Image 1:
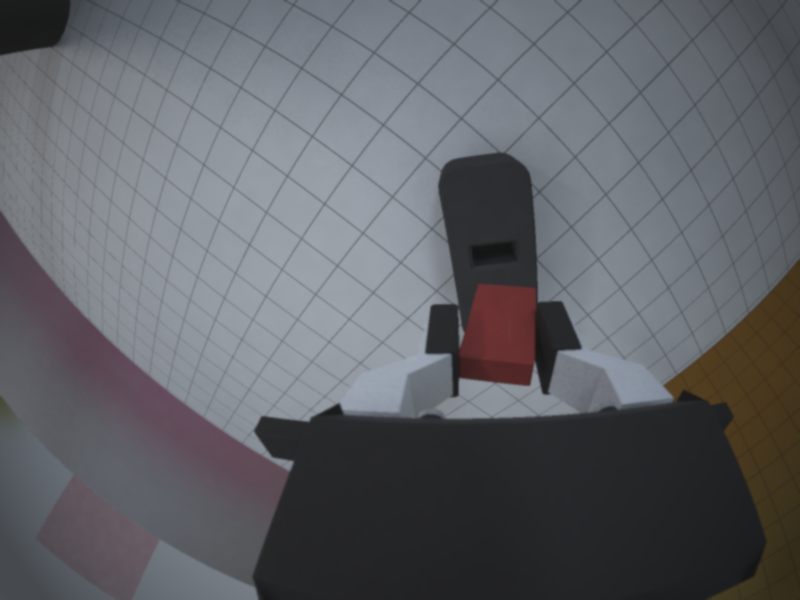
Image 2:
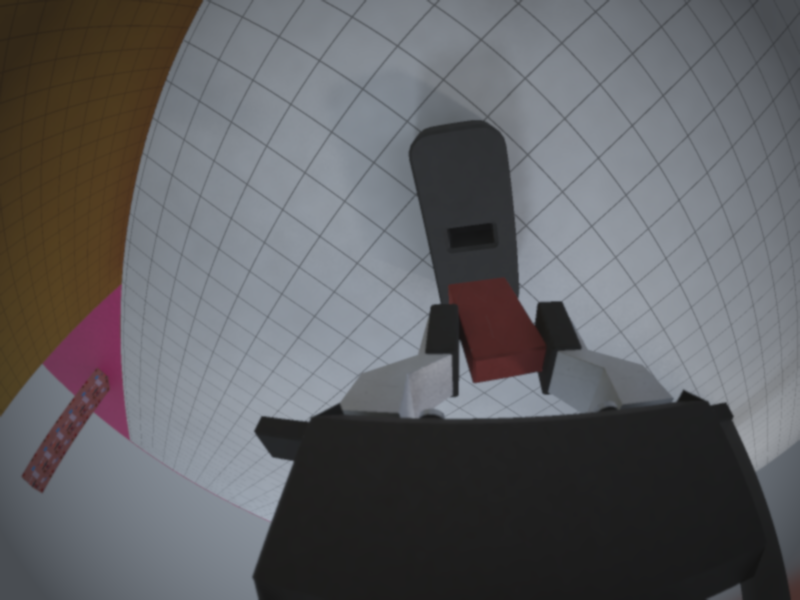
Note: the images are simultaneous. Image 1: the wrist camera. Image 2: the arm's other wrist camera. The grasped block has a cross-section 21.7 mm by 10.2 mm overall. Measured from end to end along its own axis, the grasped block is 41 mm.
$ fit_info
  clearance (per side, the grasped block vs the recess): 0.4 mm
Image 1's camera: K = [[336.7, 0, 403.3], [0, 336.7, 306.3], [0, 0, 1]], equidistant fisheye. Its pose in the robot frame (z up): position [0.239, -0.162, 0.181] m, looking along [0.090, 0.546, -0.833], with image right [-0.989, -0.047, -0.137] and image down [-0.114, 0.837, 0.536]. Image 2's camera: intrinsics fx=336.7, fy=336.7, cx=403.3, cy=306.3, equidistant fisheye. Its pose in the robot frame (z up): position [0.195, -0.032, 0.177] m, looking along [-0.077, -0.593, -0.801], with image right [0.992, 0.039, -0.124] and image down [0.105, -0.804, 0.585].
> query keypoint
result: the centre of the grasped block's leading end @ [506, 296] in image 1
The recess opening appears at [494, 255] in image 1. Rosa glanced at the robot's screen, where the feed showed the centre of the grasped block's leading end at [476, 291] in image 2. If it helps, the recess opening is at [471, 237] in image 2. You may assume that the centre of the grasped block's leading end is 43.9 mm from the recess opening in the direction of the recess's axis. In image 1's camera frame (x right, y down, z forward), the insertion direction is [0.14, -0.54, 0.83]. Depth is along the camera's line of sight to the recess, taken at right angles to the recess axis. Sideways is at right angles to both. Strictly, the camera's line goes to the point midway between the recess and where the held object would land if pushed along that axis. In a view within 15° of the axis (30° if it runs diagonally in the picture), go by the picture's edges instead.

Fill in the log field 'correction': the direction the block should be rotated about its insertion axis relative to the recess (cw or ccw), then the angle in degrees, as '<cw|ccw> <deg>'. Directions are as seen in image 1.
ccw 6

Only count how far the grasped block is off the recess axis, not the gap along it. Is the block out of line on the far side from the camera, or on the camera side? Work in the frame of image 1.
On the camera side, 2.5 mm.

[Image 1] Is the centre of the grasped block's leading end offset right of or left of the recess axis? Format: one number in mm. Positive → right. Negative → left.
0.6

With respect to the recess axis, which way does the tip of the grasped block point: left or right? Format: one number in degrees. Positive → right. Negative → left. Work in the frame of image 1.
11

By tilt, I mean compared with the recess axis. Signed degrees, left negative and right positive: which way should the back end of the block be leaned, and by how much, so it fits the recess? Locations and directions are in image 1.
+11°
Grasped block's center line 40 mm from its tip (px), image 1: [495, 370]
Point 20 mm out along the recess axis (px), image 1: [499, 274]
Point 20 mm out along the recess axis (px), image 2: [473, 256]
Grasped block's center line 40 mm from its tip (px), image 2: [510, 365]
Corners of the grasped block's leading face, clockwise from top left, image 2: [449, 285], [502, 278], [502, 297], [450, 305]
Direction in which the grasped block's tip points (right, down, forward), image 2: [-0.06, -0.55, 0.83]
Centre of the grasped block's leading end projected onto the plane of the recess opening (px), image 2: [471, 242]
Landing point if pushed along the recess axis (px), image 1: [494, 251]
